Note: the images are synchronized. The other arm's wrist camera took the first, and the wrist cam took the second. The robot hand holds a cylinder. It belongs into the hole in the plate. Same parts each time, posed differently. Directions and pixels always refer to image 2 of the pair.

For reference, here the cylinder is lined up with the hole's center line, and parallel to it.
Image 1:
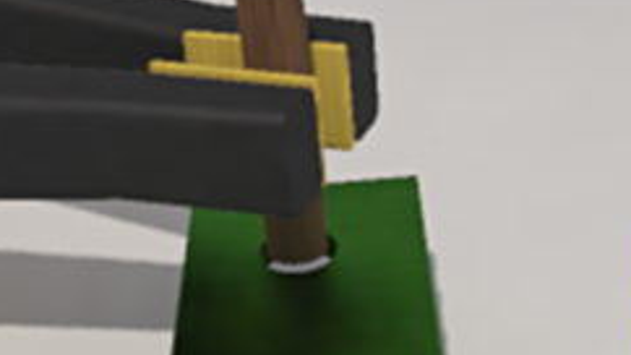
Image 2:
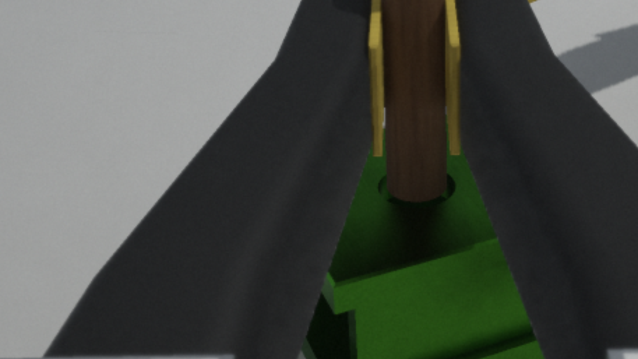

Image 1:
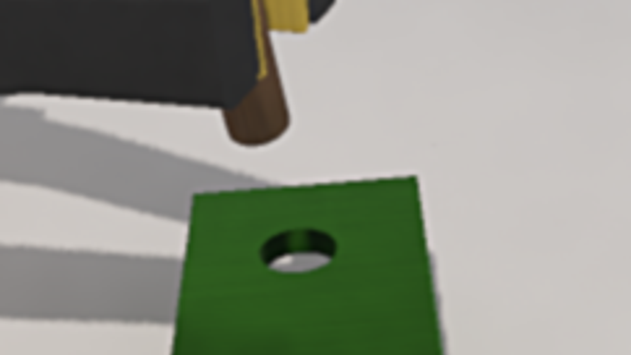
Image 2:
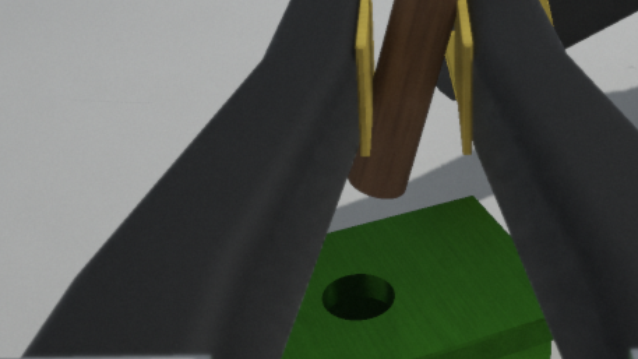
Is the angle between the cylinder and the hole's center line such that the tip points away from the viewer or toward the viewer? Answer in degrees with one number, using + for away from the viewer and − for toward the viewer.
-0.4
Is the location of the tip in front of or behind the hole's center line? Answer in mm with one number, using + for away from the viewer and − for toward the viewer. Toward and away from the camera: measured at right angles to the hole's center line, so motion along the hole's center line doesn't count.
-2.1
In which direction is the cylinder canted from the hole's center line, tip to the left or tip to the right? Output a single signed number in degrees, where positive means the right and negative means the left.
-15.4
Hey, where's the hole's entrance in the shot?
(358, 296)

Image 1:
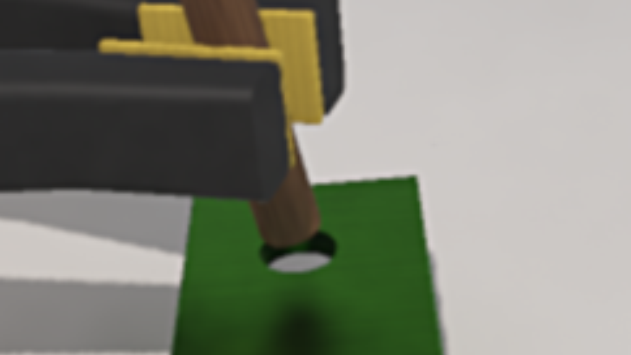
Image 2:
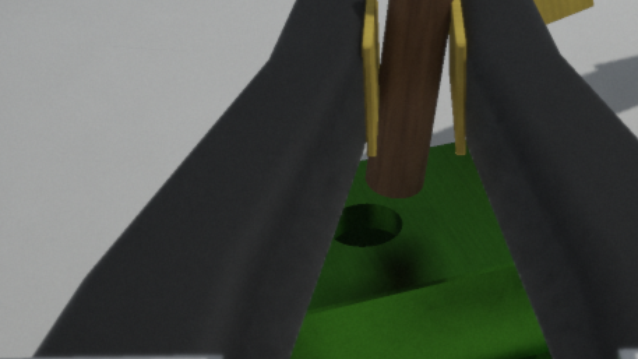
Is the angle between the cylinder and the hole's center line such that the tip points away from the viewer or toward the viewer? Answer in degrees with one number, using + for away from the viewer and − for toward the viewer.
6.7
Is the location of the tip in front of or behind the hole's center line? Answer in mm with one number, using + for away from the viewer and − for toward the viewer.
1.0
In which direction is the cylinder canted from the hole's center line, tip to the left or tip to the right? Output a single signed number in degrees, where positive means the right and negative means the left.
-8.0
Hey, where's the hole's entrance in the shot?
(364, 224)

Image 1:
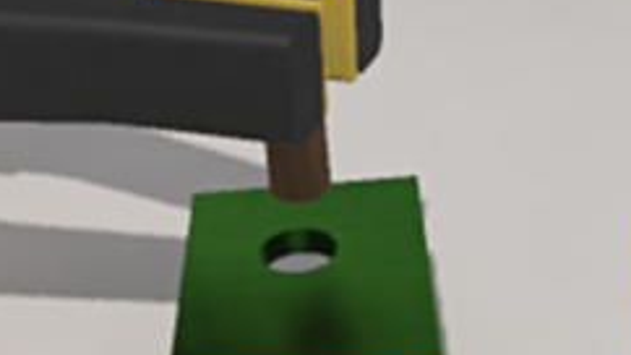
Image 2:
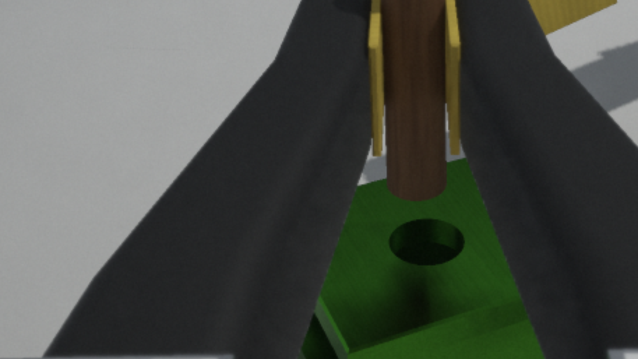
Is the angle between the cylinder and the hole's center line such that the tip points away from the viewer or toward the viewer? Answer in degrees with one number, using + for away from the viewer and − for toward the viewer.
0.0
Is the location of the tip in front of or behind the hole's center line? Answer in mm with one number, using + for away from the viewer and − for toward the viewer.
0.9
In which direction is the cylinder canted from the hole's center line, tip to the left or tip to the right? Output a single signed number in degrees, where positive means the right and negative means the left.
0.0
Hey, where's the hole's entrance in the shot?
(426, 241)
